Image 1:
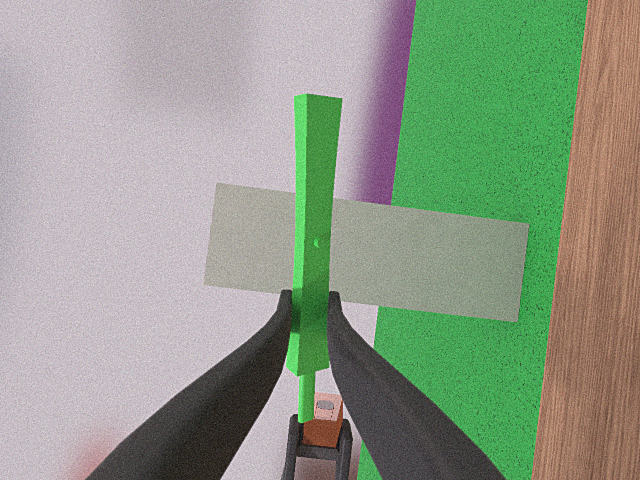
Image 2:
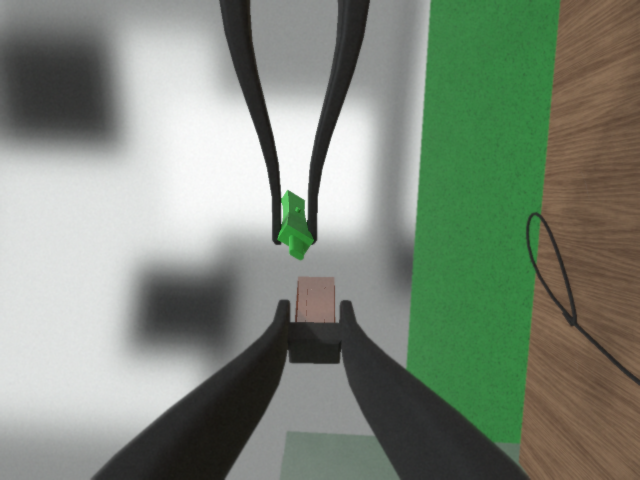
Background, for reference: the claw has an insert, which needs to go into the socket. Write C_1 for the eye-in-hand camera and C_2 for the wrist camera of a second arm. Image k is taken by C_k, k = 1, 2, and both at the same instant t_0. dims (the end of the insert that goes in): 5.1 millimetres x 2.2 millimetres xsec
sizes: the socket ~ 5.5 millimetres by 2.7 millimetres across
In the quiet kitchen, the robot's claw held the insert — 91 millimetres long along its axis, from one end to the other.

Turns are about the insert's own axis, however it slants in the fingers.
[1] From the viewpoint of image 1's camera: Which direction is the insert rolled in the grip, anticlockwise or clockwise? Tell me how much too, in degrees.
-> 32° anticlockwise
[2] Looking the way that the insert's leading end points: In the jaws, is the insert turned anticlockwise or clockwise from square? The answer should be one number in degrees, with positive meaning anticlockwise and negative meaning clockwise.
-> 32
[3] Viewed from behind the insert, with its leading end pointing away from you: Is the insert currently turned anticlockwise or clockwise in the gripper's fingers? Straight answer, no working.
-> Anticlockwise
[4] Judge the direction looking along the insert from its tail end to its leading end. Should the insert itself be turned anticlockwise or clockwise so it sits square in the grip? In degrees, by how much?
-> 32° clockwise
